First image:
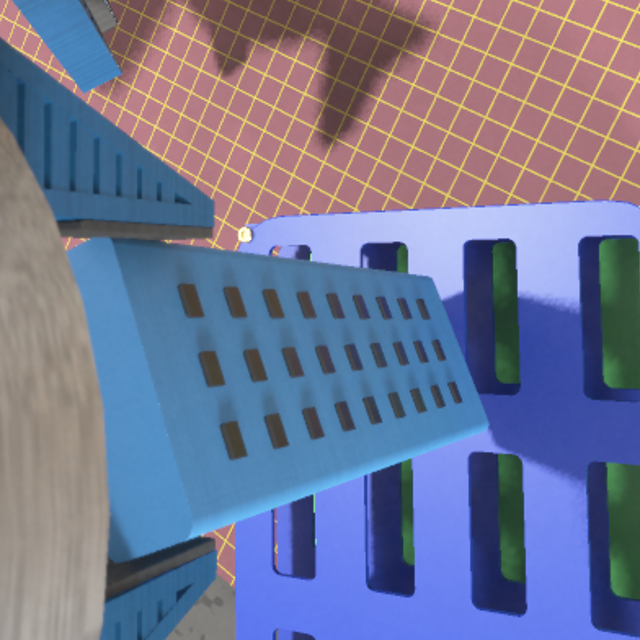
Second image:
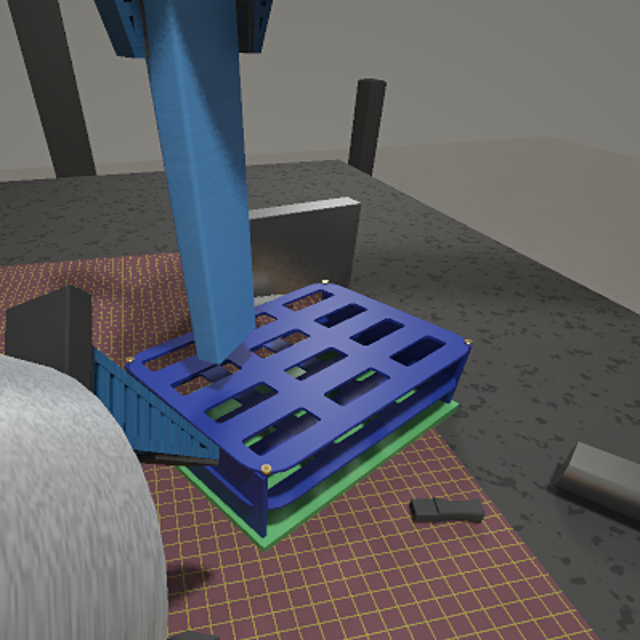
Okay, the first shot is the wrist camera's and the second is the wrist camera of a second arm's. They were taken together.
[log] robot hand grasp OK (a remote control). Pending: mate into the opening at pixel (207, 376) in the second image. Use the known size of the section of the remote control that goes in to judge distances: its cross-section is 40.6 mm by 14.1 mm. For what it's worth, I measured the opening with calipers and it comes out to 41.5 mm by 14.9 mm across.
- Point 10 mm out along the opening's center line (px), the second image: (205, 361)
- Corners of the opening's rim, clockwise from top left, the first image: (462, 239), (516, 238), (520, 396), (466, 393)
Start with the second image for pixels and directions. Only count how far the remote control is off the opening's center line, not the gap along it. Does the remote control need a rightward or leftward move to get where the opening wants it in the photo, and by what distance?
Leftward, 12.6 mm
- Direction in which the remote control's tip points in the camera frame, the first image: [0.47, 0.11, 0.88]
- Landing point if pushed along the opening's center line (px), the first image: (462, 352)
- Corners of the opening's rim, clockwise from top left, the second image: (168, 384), (227, 358), (243, 368), (183, 396)
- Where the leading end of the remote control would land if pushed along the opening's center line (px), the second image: (229, 376)
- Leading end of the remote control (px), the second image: (227, 342)
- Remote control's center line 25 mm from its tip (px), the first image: (398, 362)
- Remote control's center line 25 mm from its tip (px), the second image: (222, 296)
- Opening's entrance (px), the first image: (490, 316)
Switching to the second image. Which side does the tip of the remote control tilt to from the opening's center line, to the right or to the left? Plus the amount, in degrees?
Right, 3 degrees
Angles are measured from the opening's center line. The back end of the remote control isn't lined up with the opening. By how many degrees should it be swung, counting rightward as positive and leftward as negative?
+3°
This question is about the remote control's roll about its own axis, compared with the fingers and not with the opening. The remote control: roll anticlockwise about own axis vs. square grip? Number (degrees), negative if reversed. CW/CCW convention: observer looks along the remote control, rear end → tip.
22
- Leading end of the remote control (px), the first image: (435, 359)
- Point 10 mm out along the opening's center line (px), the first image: (479, 318)
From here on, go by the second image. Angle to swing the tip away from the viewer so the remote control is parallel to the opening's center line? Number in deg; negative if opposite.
-1
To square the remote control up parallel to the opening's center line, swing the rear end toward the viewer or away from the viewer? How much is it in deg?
Away, 1 degree
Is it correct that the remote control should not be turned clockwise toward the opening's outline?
No
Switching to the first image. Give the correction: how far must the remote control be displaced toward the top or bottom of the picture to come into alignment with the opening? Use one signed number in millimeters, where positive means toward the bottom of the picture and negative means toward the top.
-8.0 mm
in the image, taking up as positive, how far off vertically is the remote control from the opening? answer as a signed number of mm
-8.0 mm
